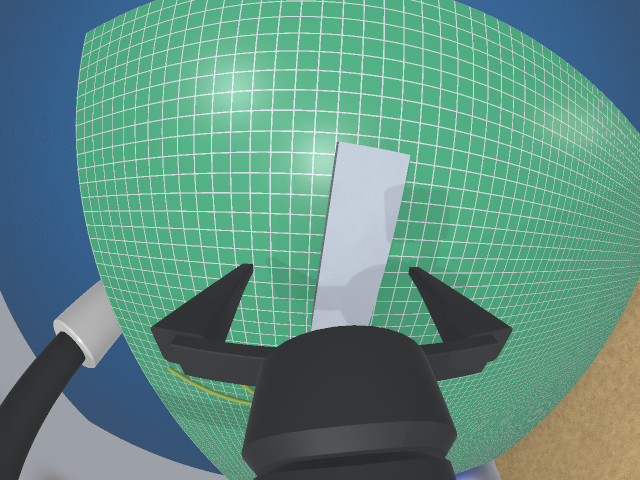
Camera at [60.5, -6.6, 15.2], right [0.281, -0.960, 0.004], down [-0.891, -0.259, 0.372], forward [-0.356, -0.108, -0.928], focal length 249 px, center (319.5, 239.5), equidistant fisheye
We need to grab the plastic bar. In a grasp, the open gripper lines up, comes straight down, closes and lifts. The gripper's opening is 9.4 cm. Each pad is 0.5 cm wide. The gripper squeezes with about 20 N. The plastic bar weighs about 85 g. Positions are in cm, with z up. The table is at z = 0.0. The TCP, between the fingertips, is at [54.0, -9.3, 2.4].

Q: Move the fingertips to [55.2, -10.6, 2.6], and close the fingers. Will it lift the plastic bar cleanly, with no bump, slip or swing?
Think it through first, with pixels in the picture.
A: Open fingertips: [277, 256] and [435, 259]
Their height above the table: 2.6 cm
Way in: clear.
Between the pads: nothing. They close 0.9 cm short of it.
Answer: No.
